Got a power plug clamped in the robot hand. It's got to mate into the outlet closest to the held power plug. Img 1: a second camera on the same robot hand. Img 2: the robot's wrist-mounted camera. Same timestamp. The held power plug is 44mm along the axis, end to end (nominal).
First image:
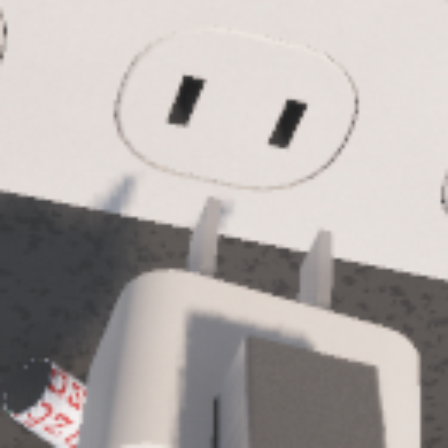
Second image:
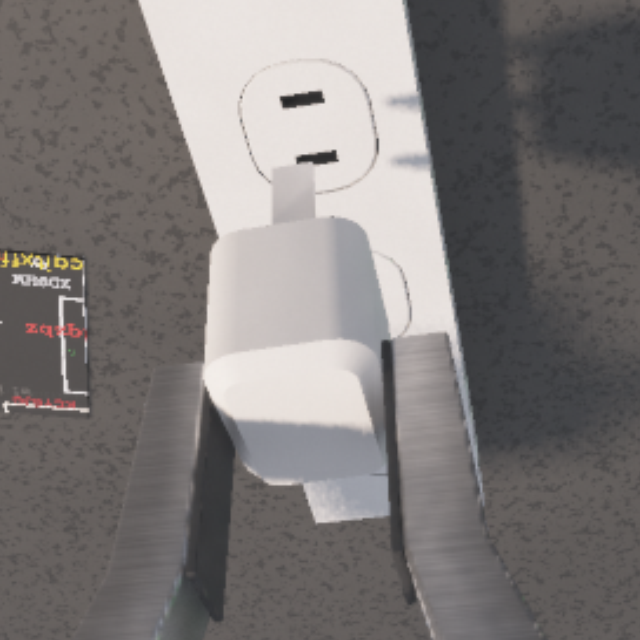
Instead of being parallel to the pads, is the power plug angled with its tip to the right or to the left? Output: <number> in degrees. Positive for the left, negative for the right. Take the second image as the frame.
1
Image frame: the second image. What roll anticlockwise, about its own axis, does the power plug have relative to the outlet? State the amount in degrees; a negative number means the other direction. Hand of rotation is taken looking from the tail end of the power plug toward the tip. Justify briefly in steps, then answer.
Across its tip, its midline runs from (282, 198) to (321, 192)
Matched to the outlet, that would run from (282, 198) to (321, 192)
So it's rolled about 0°
Answer: 0
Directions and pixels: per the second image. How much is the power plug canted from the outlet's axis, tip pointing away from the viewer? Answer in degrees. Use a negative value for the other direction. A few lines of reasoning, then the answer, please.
If it were straight, the power plug would be seen about 38° from end-on
It's seen about 44° from end-on
Its tail end leans 44 - 38 = 6° away from the viewer, so its tip points toward the viewer
Answer: -6
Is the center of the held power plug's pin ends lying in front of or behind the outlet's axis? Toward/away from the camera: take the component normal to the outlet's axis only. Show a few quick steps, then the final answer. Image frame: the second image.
The second image: tip at (301, 195), outlet at (309, 130)
The first image: tip at (262, 231), outlet at (237, 112)
Let g be the gap along the axis, d the offset away from the second image's camera, and s the offset to the right in the second image
s ≈ -0.8 mm
In the second image it looks 10.4 mm out along the axis: 0.56 g + 0.83 d = 10.4
In the first image it looks 13.1 mm out along the axis: 0.64 g - 0.46 d + 0.62 s = 13.1
Solving: g = 20.4 mm, d = -1.2 mm
Answer: in front
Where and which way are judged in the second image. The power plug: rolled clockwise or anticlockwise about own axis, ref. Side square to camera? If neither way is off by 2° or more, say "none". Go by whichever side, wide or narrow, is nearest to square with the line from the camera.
anticlockwise
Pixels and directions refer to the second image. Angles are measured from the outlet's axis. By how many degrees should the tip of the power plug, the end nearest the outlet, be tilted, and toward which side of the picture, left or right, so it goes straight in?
3° to the right
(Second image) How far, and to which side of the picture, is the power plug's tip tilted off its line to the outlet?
3° to the left
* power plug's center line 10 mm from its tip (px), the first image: (257, 297)
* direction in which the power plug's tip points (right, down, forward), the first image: [0.05, -0.70, 0.71]
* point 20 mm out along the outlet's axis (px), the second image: (306, 200)
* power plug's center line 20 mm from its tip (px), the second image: (303, 291)
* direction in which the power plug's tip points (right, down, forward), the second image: [-0.04, -0.72, 0.69]
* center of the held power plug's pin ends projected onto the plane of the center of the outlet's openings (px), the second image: (305, 123)
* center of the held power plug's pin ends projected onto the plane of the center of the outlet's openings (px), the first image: (250, 112)
